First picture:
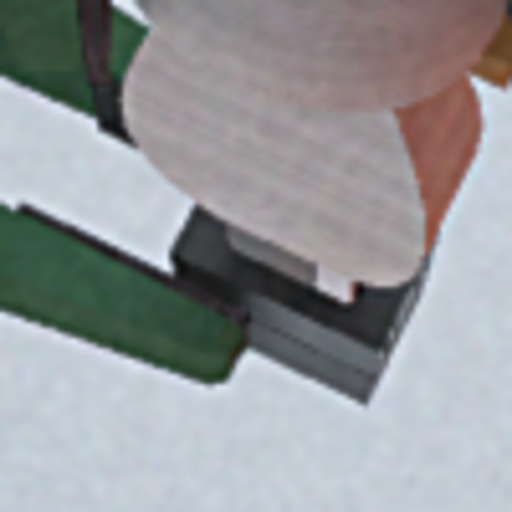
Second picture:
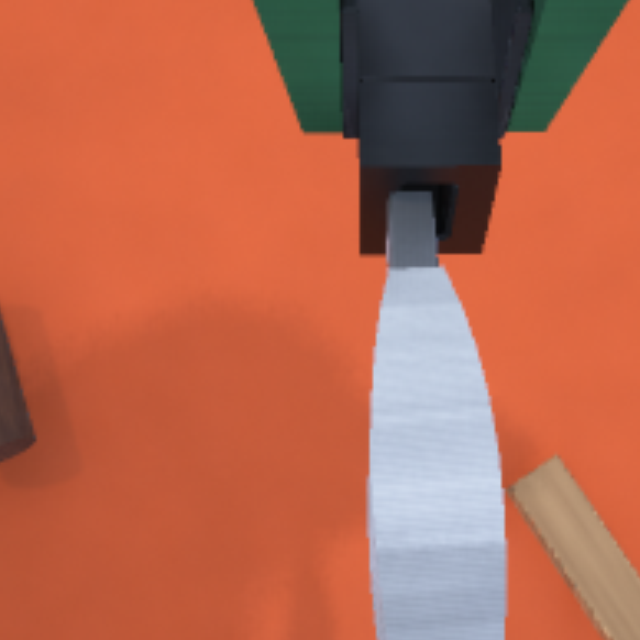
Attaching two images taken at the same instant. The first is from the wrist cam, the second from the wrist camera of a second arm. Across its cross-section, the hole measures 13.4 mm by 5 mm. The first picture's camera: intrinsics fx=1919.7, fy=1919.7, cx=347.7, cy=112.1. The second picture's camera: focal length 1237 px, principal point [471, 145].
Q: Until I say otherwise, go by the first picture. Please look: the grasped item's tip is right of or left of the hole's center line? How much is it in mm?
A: left, 0.5 mm
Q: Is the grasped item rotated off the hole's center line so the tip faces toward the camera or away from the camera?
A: toward
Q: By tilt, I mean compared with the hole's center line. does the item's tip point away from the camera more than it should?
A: no
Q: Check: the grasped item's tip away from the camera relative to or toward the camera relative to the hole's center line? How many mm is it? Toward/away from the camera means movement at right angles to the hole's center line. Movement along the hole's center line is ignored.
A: toward, 1.8 mm
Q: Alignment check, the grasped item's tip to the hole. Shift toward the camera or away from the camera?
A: away
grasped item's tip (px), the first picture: [299, 256]
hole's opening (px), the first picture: [305, 239]
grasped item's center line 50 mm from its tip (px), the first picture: [304, 22]
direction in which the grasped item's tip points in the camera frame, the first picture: [-0.03, 0.40, 0.92]
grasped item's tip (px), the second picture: [408, 218]
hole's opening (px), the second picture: [425, 213]
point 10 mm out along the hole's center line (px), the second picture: [429, 303]
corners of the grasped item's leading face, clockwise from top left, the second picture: [389, 192], [431, 190], [425, 241], [386, 243]
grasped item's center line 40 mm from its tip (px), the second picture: [436, 623]
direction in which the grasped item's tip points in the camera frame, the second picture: [-0.09, -0.87, 0.48]
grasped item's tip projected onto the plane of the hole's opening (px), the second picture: [408, 214]
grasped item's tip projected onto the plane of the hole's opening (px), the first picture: [299, 257]
